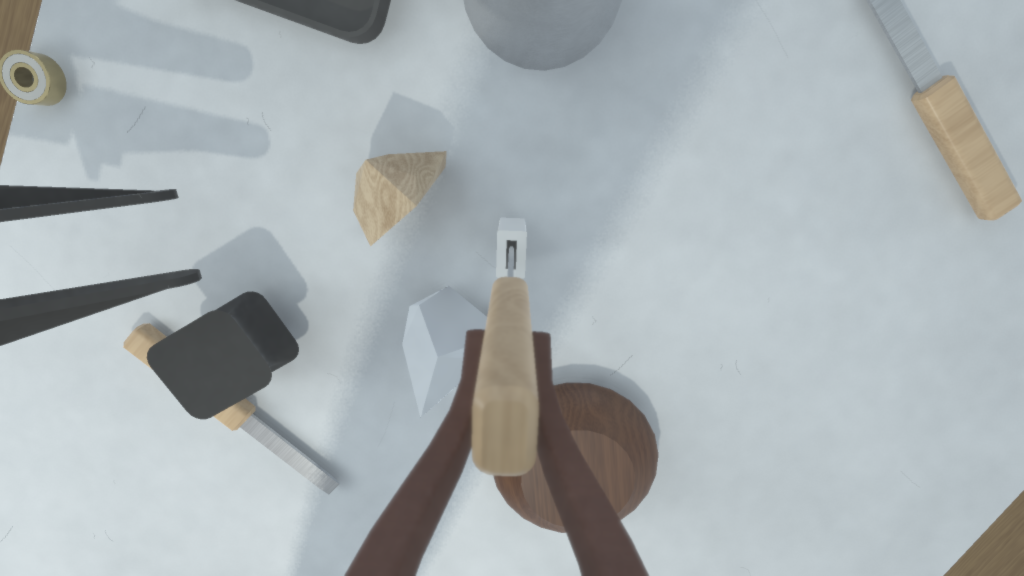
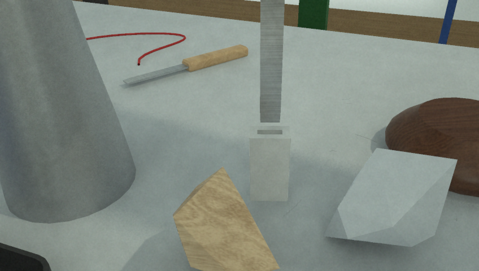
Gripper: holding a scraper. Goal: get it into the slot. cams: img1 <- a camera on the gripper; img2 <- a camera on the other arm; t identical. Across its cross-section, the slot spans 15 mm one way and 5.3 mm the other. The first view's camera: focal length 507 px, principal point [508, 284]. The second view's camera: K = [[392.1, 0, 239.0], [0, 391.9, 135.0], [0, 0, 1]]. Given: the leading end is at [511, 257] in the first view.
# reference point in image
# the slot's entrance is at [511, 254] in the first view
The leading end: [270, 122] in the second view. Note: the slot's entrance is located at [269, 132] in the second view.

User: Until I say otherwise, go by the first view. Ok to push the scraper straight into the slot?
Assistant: Yes. It's lined up and straight, so push it straight in.
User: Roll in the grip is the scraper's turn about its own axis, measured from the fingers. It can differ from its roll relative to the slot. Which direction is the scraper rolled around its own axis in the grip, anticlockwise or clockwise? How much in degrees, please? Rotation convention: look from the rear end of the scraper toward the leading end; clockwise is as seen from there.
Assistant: 0 degrees
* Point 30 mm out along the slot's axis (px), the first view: [510, 268]
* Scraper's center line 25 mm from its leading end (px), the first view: [510, 269]
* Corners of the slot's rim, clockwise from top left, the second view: [257, 129], [282, 129], [282, 134], [257, 134]
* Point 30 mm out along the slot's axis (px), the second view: [270, 85]
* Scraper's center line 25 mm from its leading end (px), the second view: [270, 82]
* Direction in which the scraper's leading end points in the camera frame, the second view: [0.02, 0.86, 0.51]
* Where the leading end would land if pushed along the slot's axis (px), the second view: [269, 132]
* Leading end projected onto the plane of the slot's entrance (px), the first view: [511, 254]
